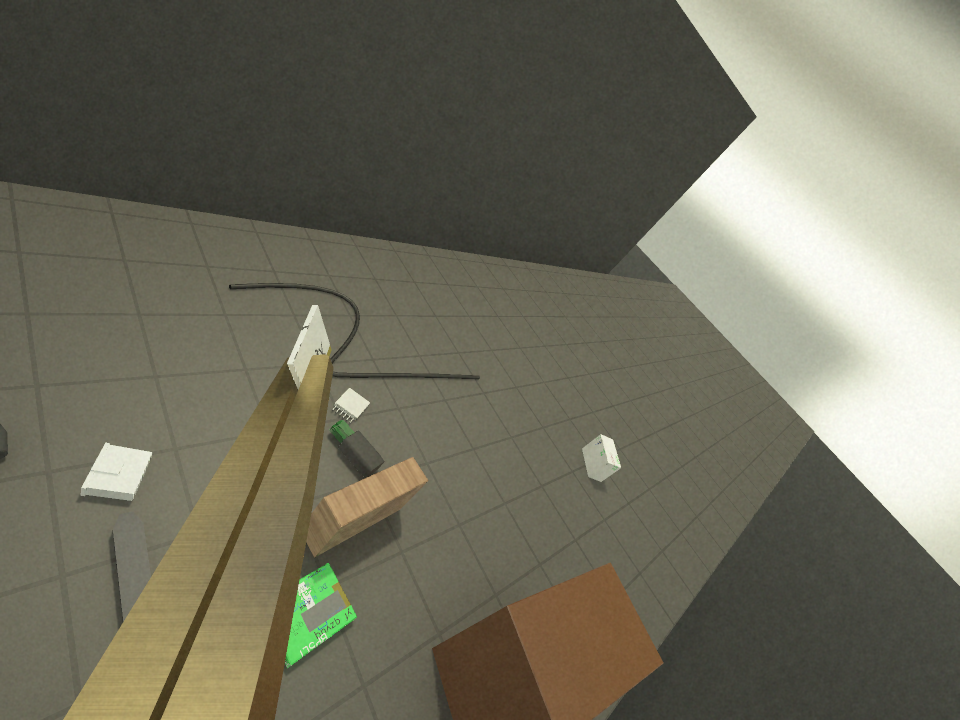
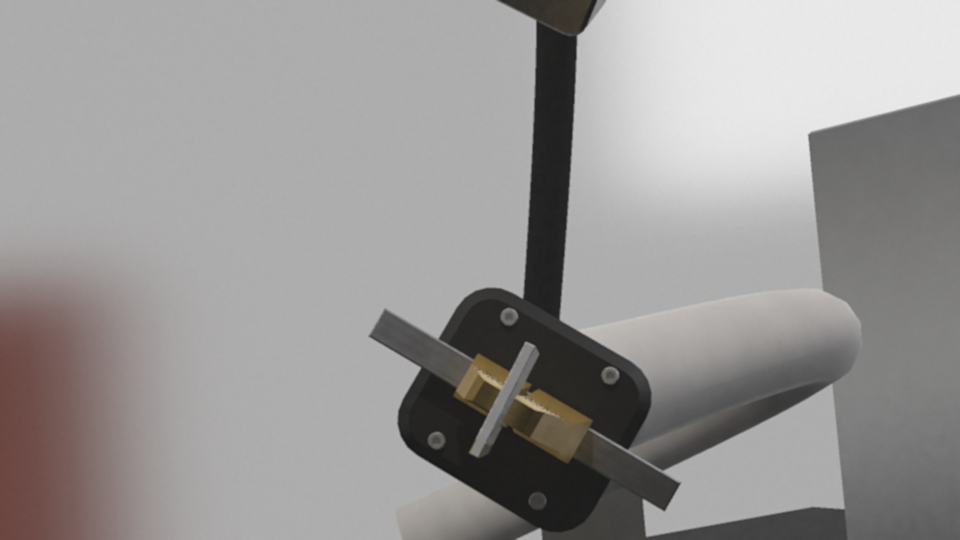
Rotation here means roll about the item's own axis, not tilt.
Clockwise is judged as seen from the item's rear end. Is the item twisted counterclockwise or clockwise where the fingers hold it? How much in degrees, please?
Clockwise, 3°

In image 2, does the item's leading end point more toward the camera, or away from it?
Toward
